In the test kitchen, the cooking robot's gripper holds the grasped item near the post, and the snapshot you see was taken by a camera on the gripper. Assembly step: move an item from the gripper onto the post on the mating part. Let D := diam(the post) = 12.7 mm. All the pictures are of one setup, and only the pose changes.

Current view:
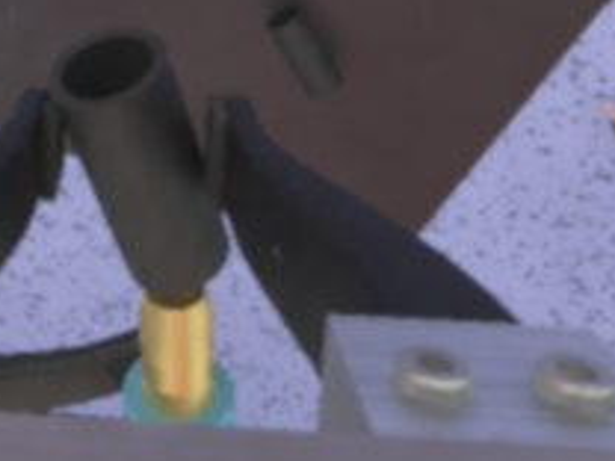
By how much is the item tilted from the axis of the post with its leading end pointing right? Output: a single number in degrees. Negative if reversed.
+13

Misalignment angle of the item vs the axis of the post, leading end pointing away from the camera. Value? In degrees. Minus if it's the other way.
+3
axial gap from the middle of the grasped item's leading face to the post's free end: 5.7 mm

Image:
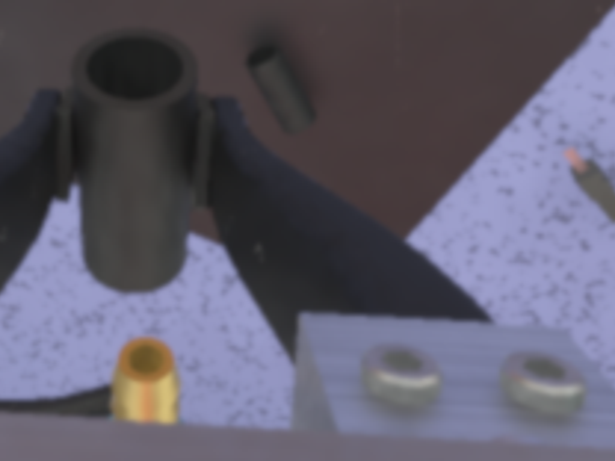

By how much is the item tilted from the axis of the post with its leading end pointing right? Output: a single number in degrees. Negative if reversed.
0

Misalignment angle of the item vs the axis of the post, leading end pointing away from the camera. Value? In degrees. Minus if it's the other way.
+5
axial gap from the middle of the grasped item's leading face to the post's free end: 26.2 mm

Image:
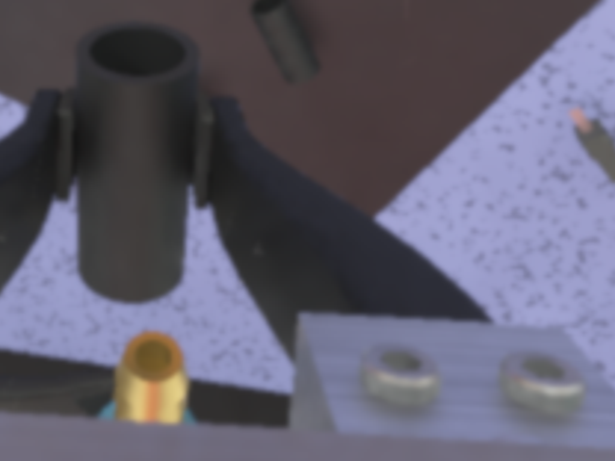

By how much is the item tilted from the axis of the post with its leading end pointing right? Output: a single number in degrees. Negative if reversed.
+1

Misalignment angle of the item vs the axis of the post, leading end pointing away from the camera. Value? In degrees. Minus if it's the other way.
-9
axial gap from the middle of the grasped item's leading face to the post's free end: 19.5 mm

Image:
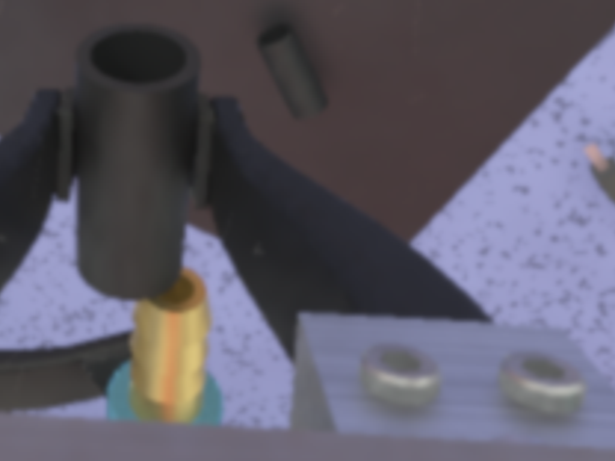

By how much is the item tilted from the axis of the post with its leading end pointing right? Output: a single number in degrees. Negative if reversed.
0

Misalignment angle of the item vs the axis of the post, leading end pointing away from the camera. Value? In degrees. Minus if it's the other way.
0
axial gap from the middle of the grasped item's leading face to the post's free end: 0.4 mm

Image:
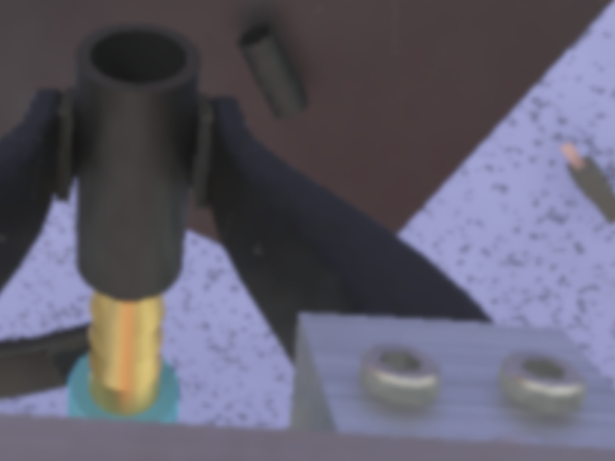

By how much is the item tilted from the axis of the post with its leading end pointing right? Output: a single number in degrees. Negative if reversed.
0

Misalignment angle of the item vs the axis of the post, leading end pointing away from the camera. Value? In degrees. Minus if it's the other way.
0
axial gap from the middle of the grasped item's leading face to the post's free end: 4.0 mm

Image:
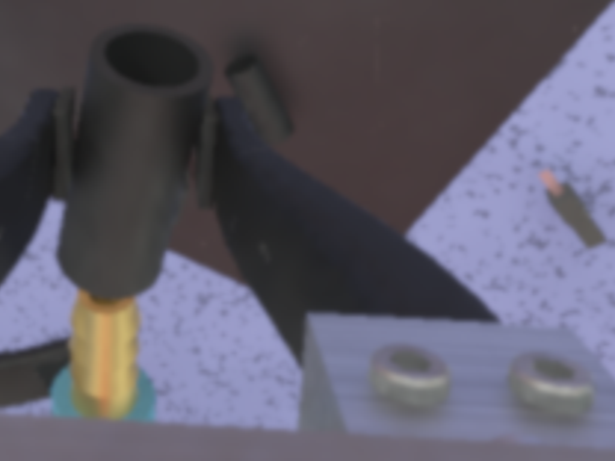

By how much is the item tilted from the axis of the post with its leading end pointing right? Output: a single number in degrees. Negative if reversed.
-8

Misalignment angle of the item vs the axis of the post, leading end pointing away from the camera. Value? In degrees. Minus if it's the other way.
+2
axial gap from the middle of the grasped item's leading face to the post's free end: 14.6 mm
